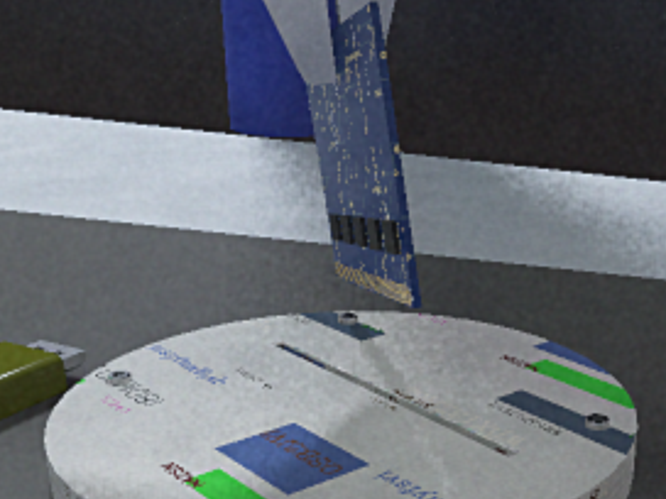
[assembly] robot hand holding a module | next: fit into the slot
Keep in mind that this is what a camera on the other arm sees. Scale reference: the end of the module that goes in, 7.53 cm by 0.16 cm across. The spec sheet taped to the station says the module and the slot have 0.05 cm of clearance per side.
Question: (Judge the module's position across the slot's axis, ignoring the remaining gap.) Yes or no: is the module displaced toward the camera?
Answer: No
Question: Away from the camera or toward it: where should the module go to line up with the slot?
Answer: Toward it
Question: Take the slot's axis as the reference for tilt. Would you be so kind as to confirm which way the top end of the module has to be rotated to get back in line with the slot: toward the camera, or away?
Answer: Toward
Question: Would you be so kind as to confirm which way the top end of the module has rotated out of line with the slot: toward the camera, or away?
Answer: Away
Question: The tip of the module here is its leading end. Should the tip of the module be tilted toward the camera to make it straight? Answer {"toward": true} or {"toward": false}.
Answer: {"toward": false}
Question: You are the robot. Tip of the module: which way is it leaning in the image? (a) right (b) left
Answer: a
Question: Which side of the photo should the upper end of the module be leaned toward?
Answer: The right.
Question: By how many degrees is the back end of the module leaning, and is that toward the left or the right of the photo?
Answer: 7.7°, toward the left.
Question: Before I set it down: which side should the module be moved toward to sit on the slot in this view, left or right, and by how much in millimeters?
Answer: Right, 2 millimeters
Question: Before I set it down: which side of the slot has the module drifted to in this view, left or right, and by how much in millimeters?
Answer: Left, 2 millimeters
